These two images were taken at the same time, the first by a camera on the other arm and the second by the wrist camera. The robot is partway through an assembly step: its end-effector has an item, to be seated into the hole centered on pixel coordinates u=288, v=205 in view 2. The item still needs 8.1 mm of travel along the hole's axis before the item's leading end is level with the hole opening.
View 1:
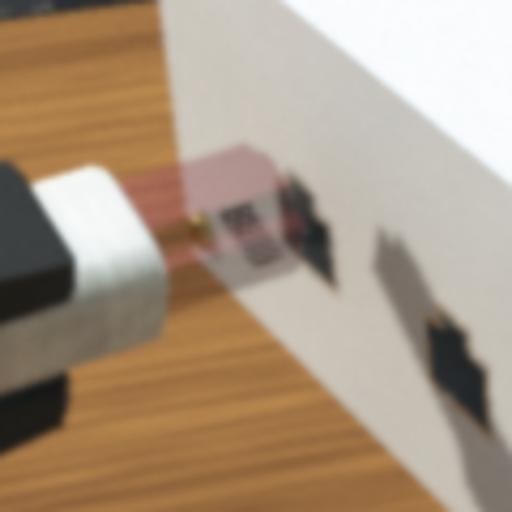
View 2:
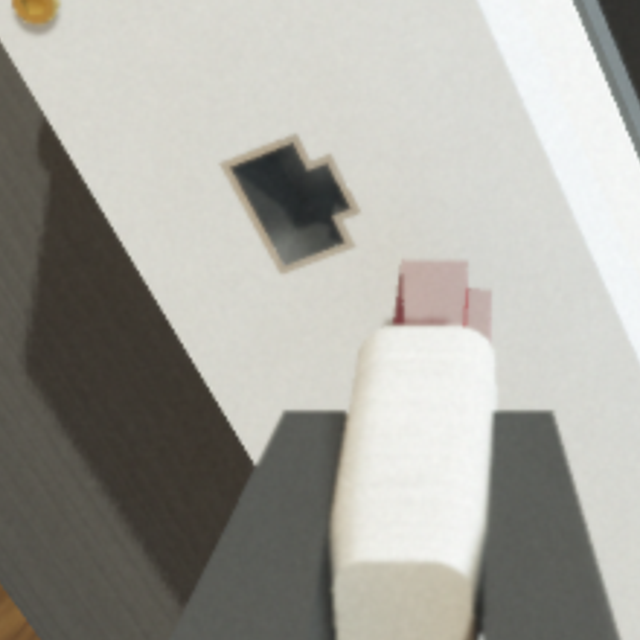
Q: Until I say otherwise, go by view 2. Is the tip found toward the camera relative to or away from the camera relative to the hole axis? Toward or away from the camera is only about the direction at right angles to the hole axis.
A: Away
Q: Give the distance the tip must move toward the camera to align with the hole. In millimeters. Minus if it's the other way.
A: 4
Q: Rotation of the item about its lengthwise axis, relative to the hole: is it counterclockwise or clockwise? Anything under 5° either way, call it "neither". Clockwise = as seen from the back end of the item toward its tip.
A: Clockwise
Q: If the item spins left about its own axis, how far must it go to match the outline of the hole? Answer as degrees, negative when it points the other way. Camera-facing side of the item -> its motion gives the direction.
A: 23
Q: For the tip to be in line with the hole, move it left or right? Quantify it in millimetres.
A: Left, 17 mm
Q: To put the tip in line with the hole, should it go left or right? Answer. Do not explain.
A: Left
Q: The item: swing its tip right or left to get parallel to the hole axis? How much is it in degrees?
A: Right, 1°
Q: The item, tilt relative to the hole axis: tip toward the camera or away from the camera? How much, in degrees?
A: Toward, 3°
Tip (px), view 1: [275, 205]
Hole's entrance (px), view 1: [306, 235]
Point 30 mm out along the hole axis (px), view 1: [24, 316]
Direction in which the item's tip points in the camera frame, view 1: [0.79, -0.32, 0.52]
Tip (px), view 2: [436, 308]
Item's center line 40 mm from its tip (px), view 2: [410, 565]
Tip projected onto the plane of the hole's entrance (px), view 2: [441, 270]
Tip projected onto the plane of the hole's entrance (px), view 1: [351, 184]
